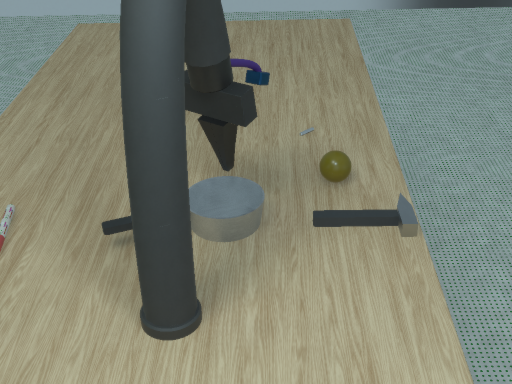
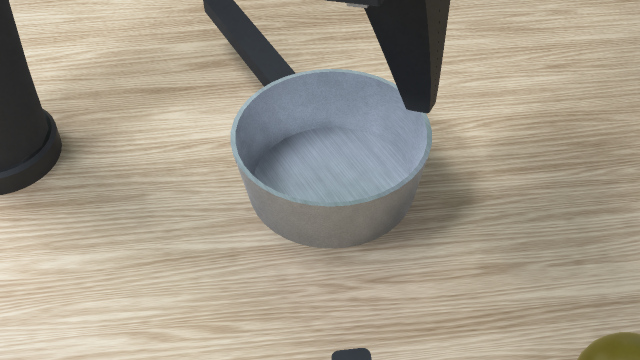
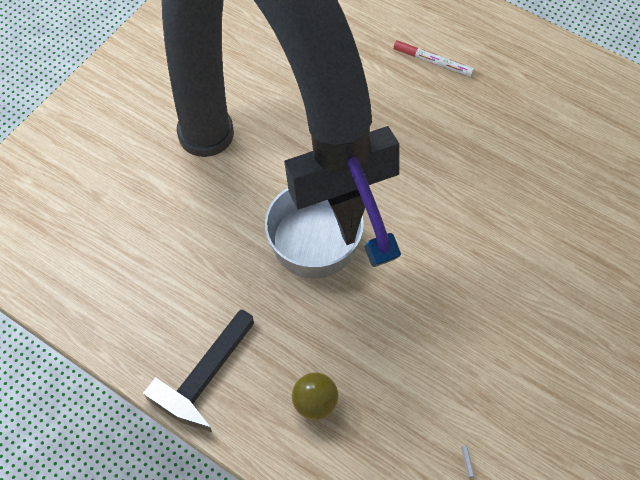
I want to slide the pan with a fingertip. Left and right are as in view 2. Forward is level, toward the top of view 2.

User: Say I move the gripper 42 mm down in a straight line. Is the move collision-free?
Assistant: No
